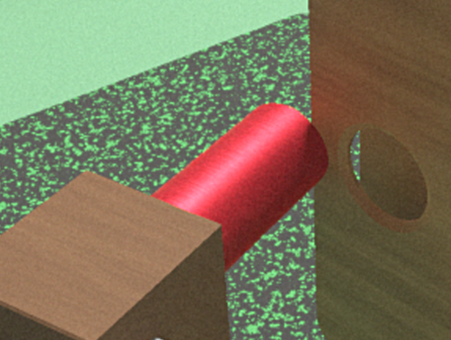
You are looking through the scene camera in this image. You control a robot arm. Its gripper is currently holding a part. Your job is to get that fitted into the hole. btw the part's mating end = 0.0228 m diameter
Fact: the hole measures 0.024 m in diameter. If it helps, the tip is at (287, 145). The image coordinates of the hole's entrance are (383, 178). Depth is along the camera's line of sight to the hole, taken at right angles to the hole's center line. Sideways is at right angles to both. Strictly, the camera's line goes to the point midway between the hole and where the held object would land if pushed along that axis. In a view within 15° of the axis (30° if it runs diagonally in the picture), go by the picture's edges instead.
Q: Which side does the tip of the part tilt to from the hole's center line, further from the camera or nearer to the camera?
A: further
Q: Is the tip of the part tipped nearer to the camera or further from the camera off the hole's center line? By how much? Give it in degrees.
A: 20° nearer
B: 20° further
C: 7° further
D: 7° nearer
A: C
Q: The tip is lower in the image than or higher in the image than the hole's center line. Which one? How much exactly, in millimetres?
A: higher, 18.8 mm
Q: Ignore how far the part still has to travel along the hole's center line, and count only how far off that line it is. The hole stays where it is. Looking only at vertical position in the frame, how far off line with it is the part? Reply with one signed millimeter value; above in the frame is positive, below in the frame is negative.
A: +18.8 mm
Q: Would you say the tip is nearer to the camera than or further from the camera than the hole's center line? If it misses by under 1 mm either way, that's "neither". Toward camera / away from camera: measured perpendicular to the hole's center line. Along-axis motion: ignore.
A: further
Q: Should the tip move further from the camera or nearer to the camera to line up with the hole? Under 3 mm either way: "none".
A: nearer
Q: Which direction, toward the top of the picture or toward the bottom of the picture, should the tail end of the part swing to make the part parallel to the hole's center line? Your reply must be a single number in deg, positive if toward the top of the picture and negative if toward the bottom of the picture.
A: 8
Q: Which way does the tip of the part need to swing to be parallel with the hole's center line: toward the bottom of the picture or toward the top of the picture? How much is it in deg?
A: down, 8°
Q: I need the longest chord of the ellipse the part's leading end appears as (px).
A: 96 px
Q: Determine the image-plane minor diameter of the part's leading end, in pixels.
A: 63 px
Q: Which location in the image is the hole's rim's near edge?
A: (411, 161)
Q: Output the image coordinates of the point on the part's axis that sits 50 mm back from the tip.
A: (146, 272)
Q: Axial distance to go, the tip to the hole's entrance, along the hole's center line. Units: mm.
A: 2.2 mm
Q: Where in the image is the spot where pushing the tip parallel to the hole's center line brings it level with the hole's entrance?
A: (294, 140)
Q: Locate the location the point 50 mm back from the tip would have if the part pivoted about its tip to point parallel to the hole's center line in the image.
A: (114, 255)
